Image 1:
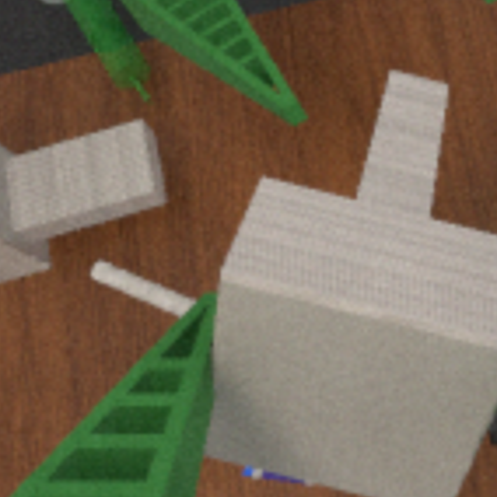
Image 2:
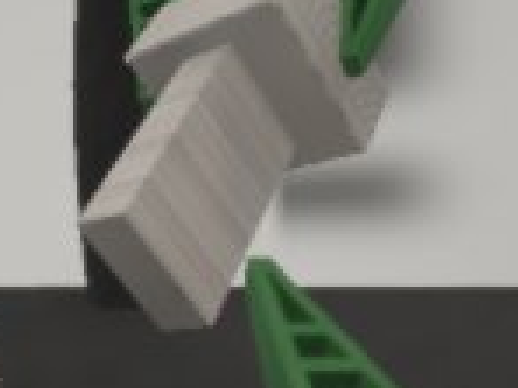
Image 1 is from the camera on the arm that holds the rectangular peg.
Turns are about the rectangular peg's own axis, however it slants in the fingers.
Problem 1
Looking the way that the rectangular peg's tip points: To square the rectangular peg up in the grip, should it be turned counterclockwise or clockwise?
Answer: Counterclockwise
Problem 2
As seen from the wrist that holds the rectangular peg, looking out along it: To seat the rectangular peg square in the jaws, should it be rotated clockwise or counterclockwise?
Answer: Counterclockwise
